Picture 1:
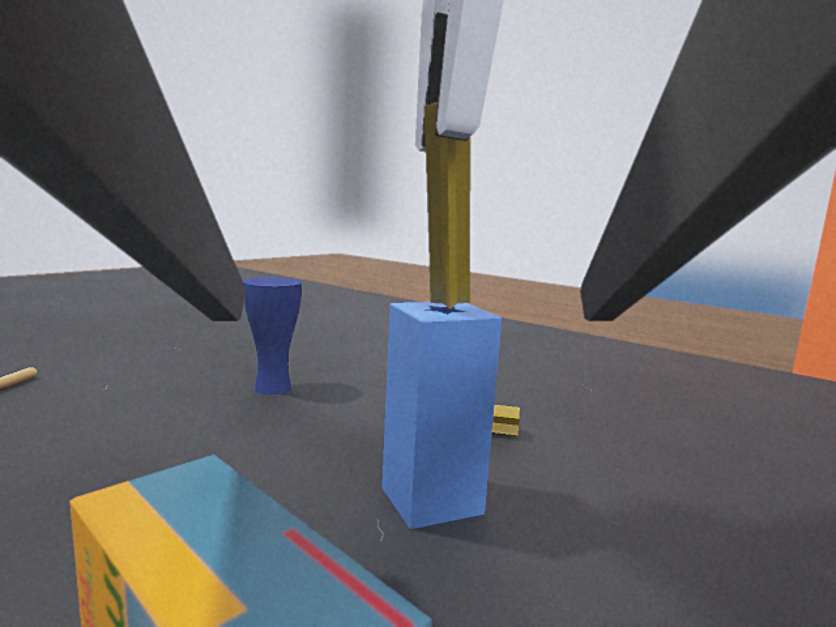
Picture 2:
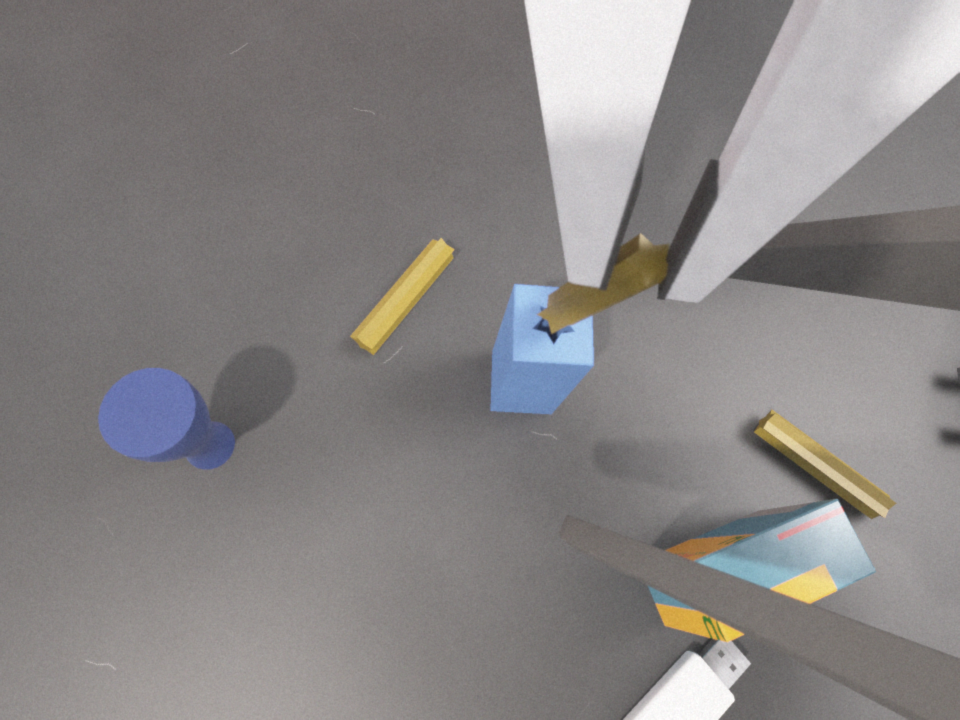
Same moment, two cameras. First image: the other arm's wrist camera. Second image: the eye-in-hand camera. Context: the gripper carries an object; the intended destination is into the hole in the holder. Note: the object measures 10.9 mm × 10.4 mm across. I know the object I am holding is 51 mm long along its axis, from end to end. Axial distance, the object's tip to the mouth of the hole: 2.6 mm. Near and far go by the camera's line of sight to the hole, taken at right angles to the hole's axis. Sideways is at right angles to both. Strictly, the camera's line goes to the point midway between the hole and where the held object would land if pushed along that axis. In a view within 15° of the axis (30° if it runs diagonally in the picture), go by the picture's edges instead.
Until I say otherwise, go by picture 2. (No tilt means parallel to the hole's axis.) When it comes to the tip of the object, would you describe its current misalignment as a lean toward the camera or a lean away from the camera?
Away
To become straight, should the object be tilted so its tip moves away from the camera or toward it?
It should be tilted so its tip moves toward the camera.
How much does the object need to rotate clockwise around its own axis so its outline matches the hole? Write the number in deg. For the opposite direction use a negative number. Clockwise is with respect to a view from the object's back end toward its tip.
-9.6
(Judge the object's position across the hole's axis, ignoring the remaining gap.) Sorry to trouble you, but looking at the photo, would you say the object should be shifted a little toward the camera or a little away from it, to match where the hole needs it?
toward
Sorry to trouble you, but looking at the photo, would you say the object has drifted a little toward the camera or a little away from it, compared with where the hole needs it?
away
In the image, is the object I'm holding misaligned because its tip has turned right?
No
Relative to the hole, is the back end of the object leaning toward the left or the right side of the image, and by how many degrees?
Toward the right side, 13.1 degrees
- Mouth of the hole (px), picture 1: x=443, y=309
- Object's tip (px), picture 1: x=450, y=300
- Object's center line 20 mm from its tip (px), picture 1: x=449, y=229
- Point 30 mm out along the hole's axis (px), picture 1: x=451, y=198
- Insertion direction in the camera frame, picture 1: [-0.05, 0.98, 0.22]
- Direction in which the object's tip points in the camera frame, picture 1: [0.04, 0.90, 0.43]
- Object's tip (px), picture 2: x=555, y=314
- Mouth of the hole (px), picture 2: x=553, y=323
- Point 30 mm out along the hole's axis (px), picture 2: x=580, y=275
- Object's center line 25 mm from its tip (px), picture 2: x=594, y=292
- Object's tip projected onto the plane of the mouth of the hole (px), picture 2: x=553, y=317
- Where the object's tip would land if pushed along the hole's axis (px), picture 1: x=449, y=309
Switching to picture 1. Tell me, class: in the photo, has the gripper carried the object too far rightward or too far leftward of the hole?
It has carried it too far rightward.
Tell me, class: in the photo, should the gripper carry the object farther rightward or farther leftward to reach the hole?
It should carry it farther leftward.
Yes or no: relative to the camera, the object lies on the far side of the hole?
Yes
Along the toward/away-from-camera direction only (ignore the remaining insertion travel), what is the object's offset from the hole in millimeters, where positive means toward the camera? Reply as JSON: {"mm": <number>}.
{"mm": -0.7}
